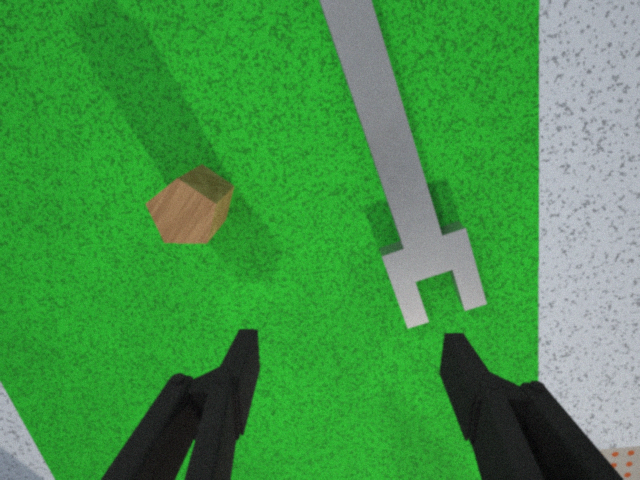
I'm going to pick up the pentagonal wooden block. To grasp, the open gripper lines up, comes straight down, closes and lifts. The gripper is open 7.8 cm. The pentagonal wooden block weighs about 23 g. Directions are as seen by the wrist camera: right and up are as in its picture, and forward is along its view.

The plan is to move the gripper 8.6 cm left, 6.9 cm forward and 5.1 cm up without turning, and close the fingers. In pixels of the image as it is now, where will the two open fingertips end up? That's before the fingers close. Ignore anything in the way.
[133, 233] and [263, 234]

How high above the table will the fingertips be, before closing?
1.8 cm

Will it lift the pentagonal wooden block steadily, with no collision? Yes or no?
Yes

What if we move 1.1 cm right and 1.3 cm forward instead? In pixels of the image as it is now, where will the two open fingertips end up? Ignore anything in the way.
[287, 342] and [457, 345]

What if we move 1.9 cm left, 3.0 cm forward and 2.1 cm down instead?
[230, 375] and [386, 378]

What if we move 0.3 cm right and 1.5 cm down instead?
[265, 385] and [448, 389]

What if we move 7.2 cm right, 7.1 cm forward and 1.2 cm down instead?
[396, 337] and [526, 340]

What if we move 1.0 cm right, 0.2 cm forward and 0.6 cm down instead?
[283, 363] and [464, 366]

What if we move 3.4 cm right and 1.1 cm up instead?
[338, 324] and [521, 327]

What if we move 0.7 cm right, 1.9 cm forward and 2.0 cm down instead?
[279, 382] and [443, 385]

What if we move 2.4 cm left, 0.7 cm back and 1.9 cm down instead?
[198, 401] and [387, 405]
